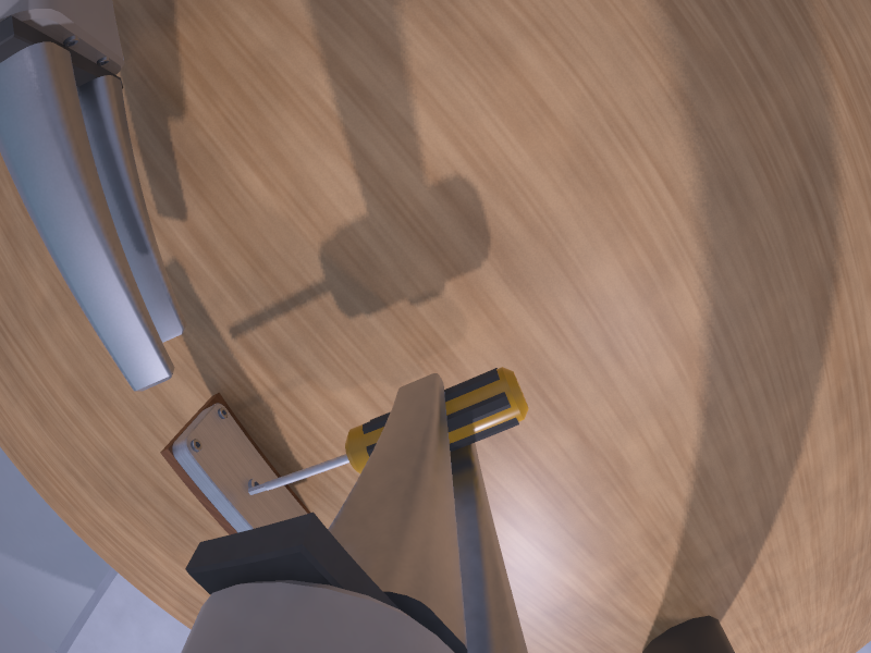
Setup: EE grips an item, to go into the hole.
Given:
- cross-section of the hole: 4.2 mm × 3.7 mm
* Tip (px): (250,491)
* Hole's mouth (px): (256,485)
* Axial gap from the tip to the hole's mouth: 4.3 mm
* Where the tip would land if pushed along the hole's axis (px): (243,494)

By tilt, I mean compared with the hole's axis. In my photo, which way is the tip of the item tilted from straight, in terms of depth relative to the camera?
Toward the camera

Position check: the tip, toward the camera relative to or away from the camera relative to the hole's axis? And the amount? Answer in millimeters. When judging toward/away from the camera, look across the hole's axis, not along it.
Toward, 11.2 mm

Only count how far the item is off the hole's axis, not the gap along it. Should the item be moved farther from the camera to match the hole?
Yes

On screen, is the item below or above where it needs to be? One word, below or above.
below

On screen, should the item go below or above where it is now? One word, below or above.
above

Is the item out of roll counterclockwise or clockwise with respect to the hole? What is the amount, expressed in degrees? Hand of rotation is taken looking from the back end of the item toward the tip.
Unclear from this view: probably between 19° clockwise and 34° counterclockwise. A closer look or another angle would help.
